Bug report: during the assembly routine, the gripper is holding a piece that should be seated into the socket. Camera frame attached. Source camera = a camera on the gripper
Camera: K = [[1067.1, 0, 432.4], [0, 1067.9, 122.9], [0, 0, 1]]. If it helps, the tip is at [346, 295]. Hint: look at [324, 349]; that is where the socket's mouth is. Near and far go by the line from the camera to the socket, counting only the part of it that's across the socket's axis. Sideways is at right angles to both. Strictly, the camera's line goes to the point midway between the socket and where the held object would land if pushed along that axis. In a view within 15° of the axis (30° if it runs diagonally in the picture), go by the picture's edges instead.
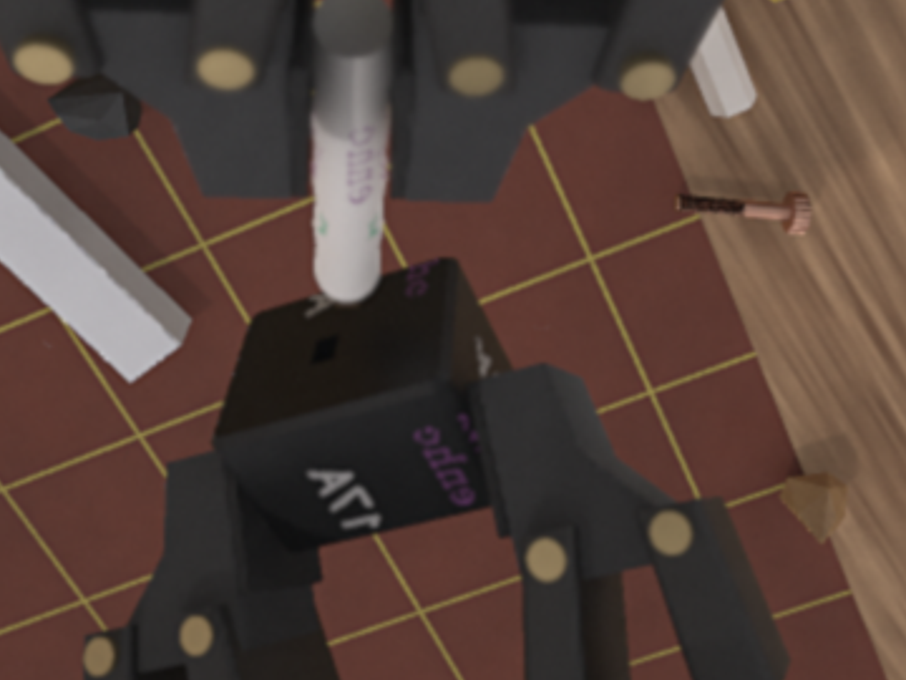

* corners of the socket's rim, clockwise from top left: [315, 340], [339, 333], [334, 359], [309, 366]
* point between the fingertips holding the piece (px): [351, 118]
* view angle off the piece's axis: 32°
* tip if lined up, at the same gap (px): [311, 327]
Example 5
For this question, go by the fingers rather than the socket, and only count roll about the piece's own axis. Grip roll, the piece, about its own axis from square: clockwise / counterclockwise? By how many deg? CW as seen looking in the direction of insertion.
Unclear from this view: somewhere between 27° clockwise and 4° counterclockwise. A closer look or another angle would help.
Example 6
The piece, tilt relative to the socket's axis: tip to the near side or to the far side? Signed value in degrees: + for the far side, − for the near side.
31
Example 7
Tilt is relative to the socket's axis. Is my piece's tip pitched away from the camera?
Yes.
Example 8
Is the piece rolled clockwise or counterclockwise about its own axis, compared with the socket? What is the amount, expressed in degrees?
Hard to tell from this view: probably between 1° clockwise and 30° counterclockwise. A closer look or another angle would help.
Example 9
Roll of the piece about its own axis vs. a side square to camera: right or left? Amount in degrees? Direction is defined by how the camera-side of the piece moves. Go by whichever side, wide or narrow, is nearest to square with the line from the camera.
Hard to tell from this view: probably between 11° left and 20° right. I'd look again from closer, or from another side.
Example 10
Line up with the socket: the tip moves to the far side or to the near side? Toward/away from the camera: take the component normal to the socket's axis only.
near side
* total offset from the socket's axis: 6.8 mm
